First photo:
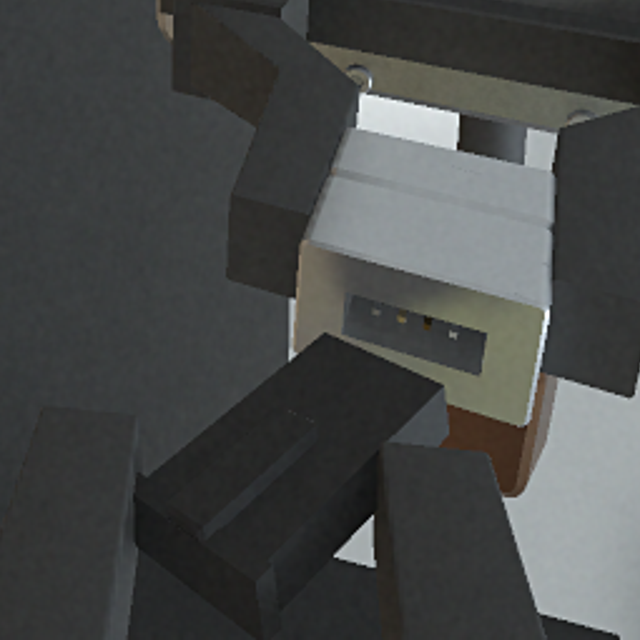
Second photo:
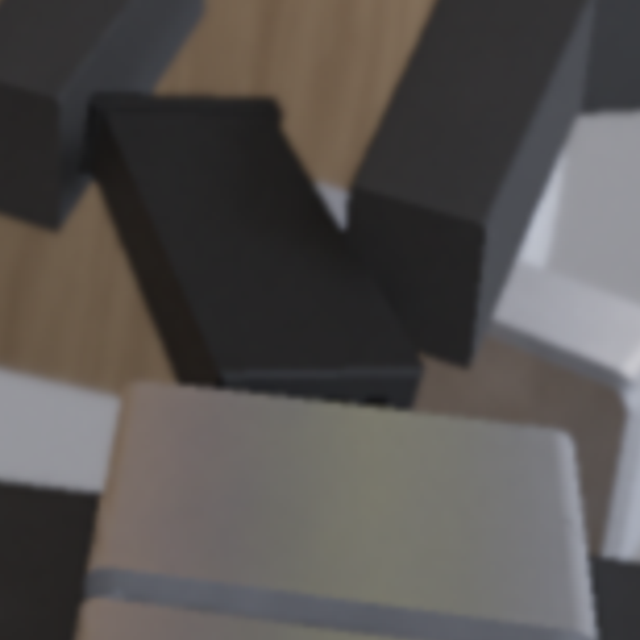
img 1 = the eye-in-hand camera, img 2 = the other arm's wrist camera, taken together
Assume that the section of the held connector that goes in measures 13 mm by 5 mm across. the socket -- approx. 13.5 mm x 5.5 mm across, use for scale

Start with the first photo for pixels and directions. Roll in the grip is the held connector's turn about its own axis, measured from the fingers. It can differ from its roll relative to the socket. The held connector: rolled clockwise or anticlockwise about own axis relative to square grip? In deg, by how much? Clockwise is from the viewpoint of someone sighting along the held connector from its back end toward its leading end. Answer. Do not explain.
anticlockwise, 10°

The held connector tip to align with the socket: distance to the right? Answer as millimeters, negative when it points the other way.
1.4

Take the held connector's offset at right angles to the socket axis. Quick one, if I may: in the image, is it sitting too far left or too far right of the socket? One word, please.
left

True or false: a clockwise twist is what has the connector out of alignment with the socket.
False

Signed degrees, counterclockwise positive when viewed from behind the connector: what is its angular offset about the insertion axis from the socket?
+13

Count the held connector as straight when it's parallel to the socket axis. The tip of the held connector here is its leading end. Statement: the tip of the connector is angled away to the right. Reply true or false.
true

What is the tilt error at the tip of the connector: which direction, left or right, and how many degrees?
Right, 24°

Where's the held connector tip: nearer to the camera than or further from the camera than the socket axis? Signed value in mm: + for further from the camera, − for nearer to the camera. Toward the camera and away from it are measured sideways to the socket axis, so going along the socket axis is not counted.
0.7

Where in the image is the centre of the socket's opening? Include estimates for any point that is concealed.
(411, 333)

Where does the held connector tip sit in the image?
(386, 378)

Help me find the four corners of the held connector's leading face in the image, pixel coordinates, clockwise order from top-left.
(326, 330), (446, 383), (451, 432), (332, 375)

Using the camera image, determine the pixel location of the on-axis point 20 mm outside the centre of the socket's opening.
(376, 500)

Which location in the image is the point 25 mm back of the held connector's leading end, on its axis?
(207, 543)

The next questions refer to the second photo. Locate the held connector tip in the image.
(316, 408)

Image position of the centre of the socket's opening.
(338, 509)

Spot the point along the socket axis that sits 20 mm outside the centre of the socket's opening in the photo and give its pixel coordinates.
(346, 252)

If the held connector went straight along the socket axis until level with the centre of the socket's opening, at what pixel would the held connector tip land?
(311, 497)

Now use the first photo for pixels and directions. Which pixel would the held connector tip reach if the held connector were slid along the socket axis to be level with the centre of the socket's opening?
(396, 334)
